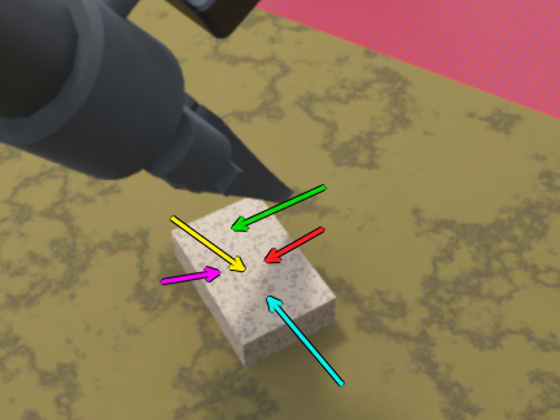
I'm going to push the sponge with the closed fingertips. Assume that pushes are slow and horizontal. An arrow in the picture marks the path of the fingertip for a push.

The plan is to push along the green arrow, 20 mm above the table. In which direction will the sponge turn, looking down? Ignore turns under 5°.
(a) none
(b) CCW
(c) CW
b
